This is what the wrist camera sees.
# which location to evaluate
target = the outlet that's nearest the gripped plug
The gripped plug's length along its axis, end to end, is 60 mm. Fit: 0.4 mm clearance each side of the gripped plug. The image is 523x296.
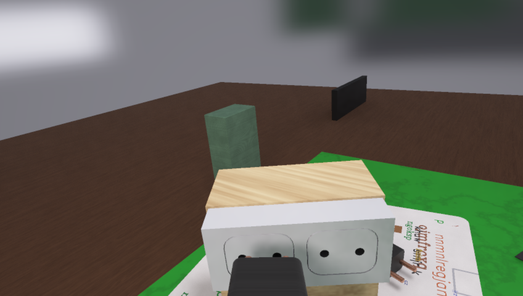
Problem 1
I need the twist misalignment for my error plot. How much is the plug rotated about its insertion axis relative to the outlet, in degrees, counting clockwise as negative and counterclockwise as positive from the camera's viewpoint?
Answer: -5°
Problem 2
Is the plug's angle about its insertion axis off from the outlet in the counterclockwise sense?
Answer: No.
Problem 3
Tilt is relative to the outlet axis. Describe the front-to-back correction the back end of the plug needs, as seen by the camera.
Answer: Leaning away from the camera
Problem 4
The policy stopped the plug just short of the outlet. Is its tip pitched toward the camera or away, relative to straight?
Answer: Its tip is pitched away from the camera.
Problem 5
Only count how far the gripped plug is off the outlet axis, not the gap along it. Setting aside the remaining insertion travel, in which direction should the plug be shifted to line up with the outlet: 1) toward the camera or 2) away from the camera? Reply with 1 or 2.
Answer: 2
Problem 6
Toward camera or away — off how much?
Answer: 7.3 mm toward the camera.
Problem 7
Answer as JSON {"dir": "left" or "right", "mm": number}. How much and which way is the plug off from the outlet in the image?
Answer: {"dir": "right", "mm": 3.9}
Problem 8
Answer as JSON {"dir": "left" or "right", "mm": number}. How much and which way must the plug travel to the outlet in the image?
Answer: {"dir": "left", "mm": 3.9}
